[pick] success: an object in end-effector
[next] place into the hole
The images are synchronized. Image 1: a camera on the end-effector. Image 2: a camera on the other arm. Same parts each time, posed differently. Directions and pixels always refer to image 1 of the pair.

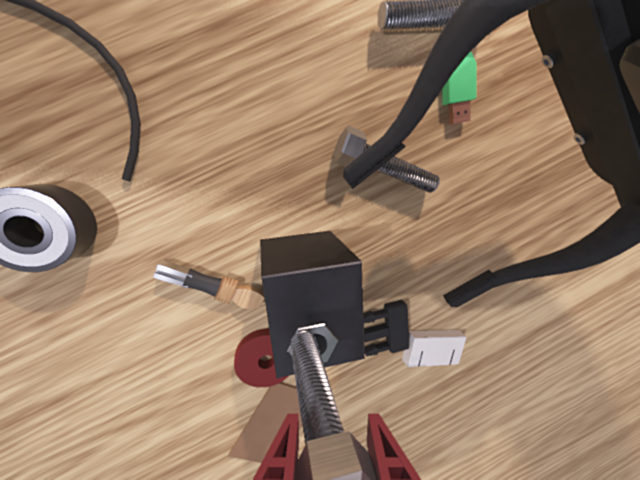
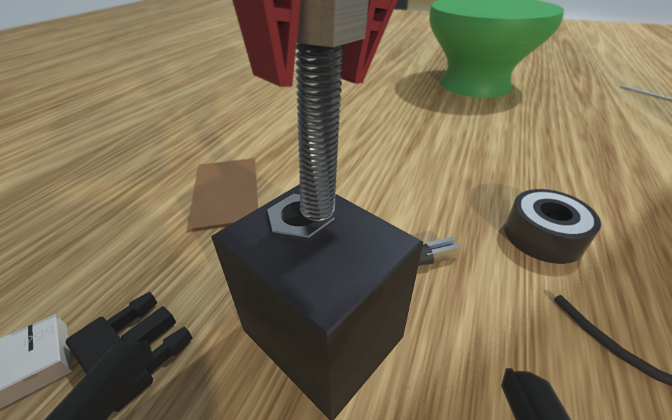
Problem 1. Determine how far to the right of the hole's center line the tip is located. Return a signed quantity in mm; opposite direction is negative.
-4
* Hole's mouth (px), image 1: (313, 346)
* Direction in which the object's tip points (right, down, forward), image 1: [-0.19, -0.22, 0.96]

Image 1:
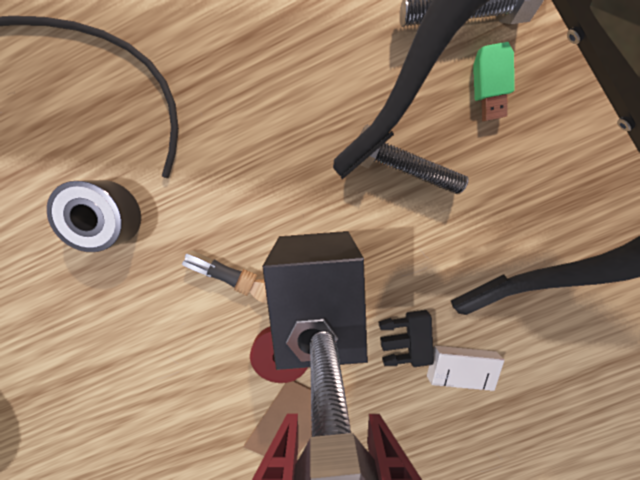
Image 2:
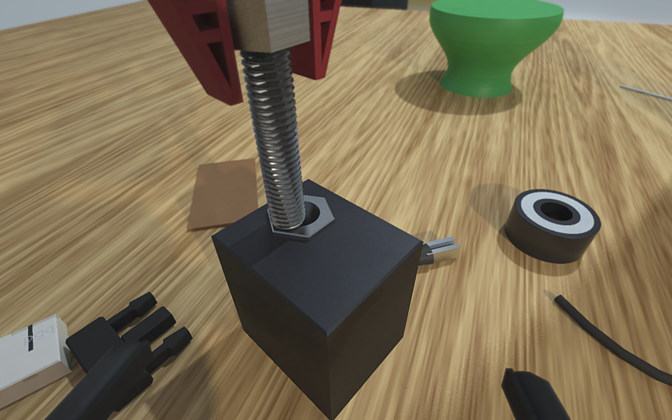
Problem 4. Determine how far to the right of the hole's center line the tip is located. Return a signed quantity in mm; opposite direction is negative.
+5
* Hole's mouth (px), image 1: (311, 341)
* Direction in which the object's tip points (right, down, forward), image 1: [-0.04, -0.20, 0.98]

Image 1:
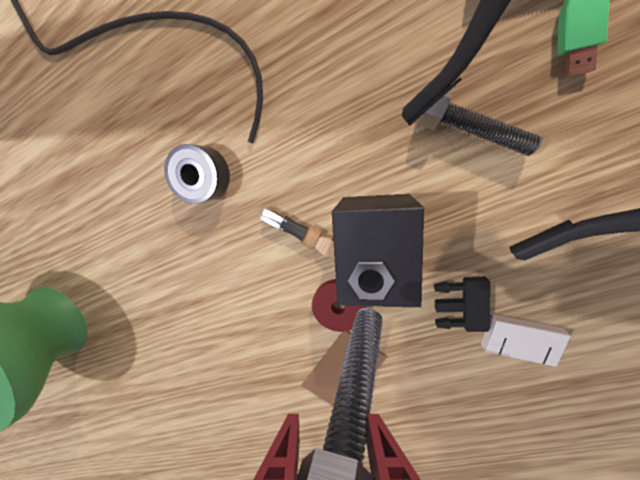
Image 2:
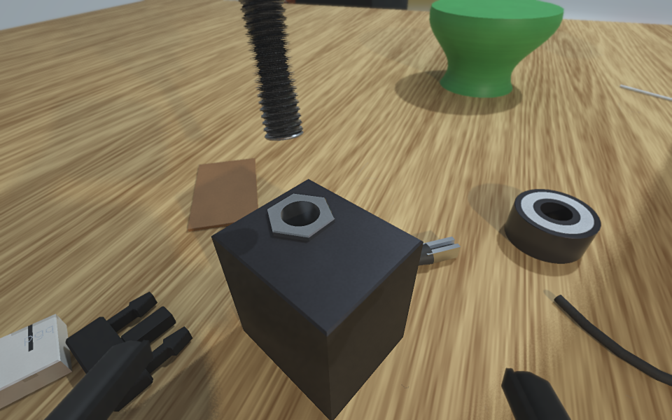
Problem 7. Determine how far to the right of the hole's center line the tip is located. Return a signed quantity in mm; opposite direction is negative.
0
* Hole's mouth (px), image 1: (370, 281)
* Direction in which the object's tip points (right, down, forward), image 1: [0.29, -0.50, 0.82]

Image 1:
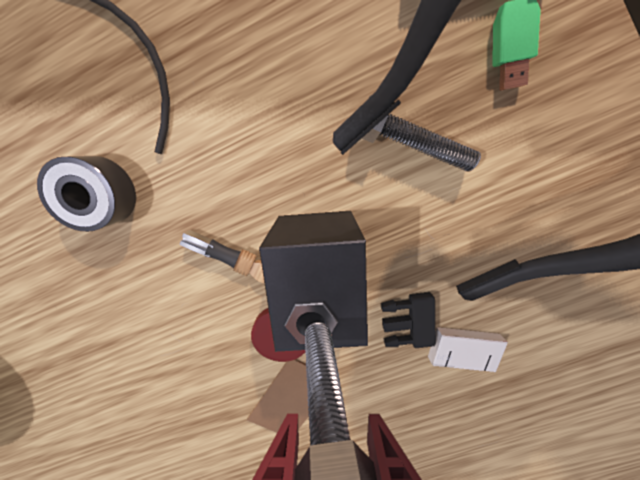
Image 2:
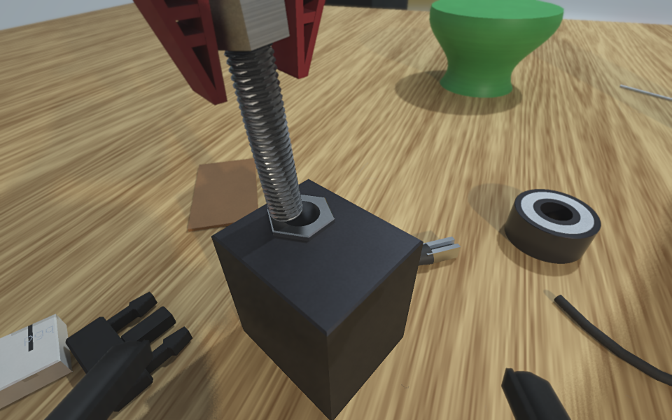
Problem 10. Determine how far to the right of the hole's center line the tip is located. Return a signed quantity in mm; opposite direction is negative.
+3
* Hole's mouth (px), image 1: (311, 324)
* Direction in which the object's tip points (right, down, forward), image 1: [-0.08, -0.31, 0.95]

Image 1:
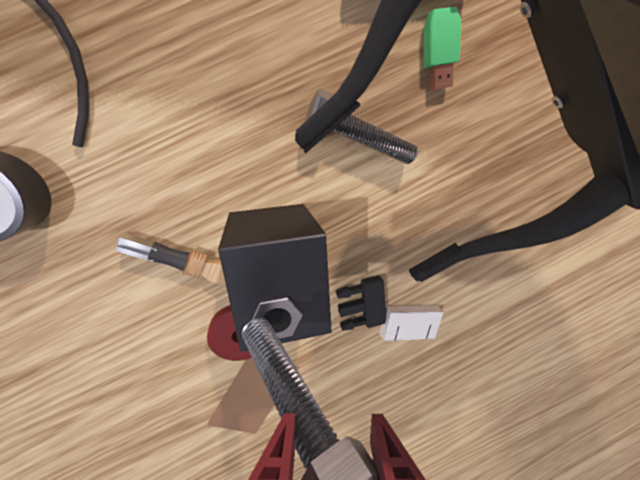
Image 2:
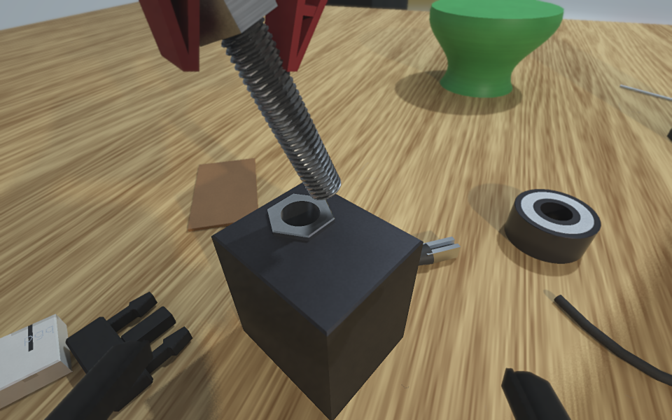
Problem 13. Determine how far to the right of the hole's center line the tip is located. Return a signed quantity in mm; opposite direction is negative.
-9
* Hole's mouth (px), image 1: (276, 320)
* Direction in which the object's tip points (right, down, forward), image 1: [-0.53, -0.42, 0.74]
